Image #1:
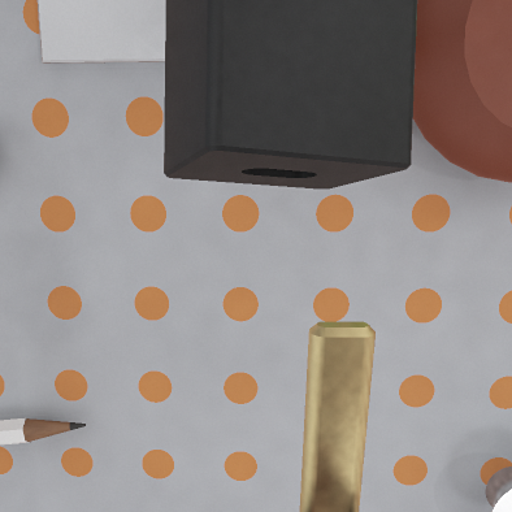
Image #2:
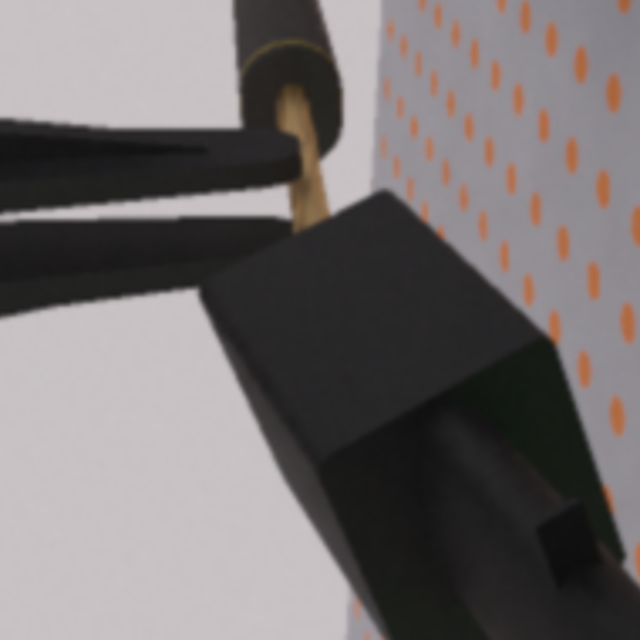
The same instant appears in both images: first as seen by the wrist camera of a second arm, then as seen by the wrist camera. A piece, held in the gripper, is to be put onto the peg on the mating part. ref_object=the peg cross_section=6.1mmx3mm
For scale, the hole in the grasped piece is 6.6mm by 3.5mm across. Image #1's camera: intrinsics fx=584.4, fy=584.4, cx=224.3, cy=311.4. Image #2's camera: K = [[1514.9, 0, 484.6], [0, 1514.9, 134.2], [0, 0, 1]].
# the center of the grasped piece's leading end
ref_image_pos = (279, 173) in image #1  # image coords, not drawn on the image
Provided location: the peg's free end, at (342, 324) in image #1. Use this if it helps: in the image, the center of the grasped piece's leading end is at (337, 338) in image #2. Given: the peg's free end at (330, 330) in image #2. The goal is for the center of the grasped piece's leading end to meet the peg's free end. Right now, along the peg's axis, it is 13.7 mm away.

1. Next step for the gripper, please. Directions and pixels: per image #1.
Swing the piece's tail end 16 deg towards the camera, pivoting on its leading end. Roll it 20 deg clockwise, as seen from its tail end. Move the piece 6 mm right and 1 mm away from the camera. Then slide it straight on.

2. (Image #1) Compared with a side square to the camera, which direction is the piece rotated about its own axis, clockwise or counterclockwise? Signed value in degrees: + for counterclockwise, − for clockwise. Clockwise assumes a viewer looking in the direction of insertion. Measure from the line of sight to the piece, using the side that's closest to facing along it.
+25
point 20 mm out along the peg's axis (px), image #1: (359, 92)
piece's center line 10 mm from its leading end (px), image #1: (282, 50)
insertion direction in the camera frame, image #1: [0.00, 0.94, 0.34]
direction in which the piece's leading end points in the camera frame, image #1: [-0.02, 1.00, 0.07]
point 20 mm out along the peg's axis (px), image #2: (355, 476)
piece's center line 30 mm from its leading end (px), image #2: (560, 615)
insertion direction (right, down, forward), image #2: [-0.17, -0.33, 0.93]
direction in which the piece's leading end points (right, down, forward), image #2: [-0.43, -0.32, 0.84]
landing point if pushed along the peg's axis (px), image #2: (321, 252)
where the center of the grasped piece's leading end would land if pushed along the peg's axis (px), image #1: (274, 326)
